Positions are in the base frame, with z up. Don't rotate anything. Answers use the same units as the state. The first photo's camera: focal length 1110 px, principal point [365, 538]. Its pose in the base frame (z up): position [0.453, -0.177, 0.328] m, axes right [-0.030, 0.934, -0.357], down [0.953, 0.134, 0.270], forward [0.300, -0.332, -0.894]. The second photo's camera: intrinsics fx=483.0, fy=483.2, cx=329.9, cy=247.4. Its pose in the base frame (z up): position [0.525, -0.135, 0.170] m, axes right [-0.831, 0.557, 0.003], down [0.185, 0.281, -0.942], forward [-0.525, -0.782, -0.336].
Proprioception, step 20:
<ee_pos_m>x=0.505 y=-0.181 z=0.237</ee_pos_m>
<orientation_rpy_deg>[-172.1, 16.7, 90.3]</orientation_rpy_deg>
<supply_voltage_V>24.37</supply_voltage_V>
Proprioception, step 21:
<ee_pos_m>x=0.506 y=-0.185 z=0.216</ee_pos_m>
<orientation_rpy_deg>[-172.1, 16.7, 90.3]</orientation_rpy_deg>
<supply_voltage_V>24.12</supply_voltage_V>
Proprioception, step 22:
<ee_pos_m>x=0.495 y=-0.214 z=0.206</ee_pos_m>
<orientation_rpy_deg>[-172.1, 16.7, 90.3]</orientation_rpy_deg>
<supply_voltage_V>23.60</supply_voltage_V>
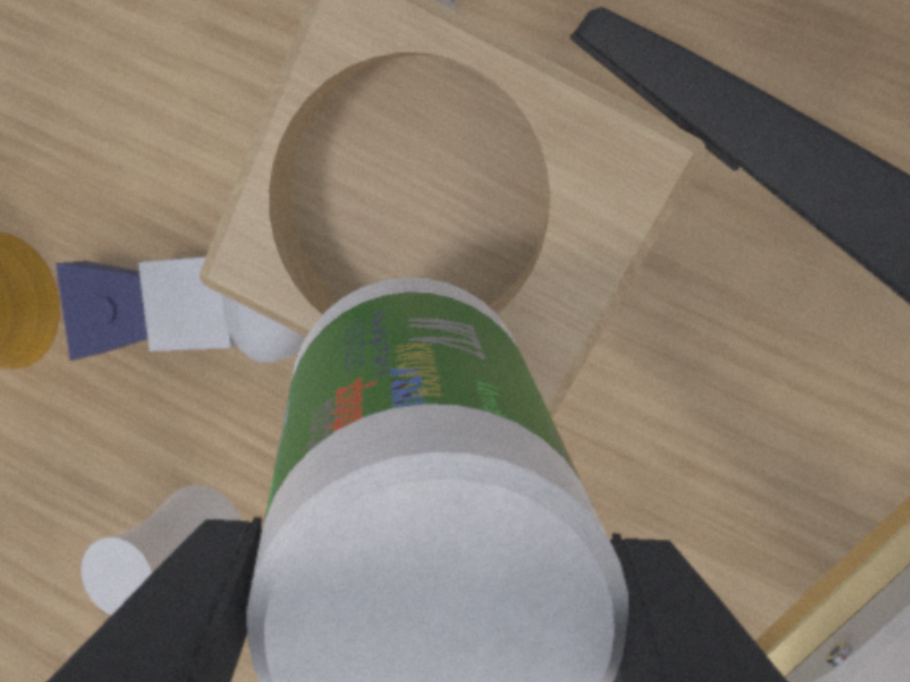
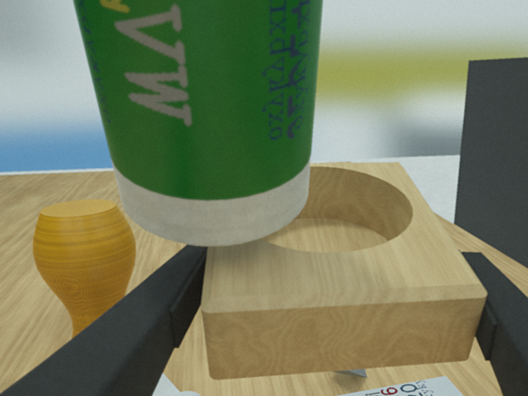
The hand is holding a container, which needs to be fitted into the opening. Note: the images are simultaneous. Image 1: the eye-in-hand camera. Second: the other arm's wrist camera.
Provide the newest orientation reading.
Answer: [-172.1, 16.7, 90.3]
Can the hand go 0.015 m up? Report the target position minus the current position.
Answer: x=0.000 y=0.000 z=0.015
